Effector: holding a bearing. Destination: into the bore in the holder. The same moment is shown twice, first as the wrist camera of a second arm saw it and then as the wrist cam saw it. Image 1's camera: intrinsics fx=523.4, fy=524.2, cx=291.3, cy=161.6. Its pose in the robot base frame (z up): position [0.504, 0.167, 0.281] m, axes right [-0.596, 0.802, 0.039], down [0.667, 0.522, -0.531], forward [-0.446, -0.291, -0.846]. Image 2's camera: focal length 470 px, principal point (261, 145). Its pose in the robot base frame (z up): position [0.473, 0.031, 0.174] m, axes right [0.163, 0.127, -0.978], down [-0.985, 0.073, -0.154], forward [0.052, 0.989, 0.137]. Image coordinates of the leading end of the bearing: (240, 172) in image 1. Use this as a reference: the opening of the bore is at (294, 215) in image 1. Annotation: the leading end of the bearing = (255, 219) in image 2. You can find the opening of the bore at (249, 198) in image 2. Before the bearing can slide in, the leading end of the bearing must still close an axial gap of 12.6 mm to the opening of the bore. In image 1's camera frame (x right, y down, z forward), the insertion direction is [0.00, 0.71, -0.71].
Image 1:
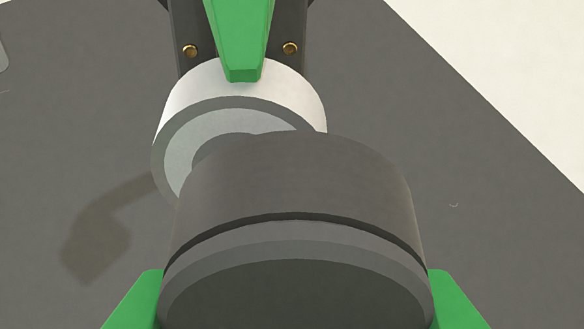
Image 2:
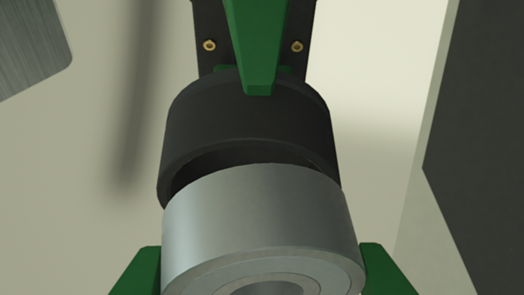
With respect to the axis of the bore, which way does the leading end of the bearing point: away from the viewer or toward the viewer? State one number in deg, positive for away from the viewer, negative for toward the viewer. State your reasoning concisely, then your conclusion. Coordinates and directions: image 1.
Leading end at (240, 172)
10 mm back along its center line: (244, 143)
If it were straight, that would be at (244, 139)
The difference has a component of 3.2 px away from the viewer
At about 3.27 px/mm, that's 3.2 / 3.27 = 1.0 mm
Its tail end leans asin(1.0 / 10) = 6° that way, so its leading end points toward the viewer
Answer: -6
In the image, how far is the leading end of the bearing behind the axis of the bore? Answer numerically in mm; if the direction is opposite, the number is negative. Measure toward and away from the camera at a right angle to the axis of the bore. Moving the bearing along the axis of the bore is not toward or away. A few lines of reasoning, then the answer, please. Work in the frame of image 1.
Image 1: leading end at (240, 172), bore at (294, 215)
Image 2: leading end at (255, 219), bore at (249, 198)
Let g be the gap along the axis, d the offset away from image 1's camera, and s the offset to the right in image 1
s ≈ -11.2 mm
In image 1 it looks 9.1 mm out along the axis: 0.77 g - 0.63 d - 0.05 s = 9.1
In image 2 it looks 1.3 mm across the axis (right is positive): 1.0 d + 0.05 s = 1.3
Solving: g = 12.6 mm, d = 1.9 mm
Answer: 1.9
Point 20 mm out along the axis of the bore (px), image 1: (294, 144)
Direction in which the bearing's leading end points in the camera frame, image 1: [0.01, 0.63, -0.77]
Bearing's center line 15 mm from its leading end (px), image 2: (264, 289)
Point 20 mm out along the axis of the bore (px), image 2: (249, 277)
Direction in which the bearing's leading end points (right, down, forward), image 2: [-0.12, -0.76, 0.64]
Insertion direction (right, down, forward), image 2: [-0.02, -0.77, 0.64]
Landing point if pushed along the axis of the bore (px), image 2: (255, 170)
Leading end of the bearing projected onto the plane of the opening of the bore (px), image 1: (236, 219)
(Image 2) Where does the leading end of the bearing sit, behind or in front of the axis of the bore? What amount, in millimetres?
In front, 11.3 mm
